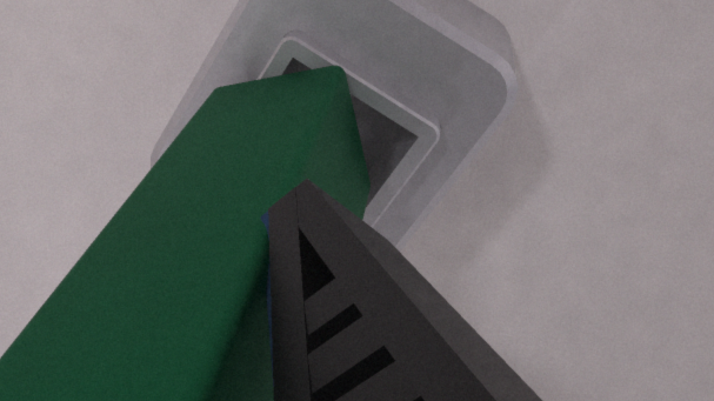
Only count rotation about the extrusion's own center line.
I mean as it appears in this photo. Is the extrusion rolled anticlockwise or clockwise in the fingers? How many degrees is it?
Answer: Clockwise, 30°
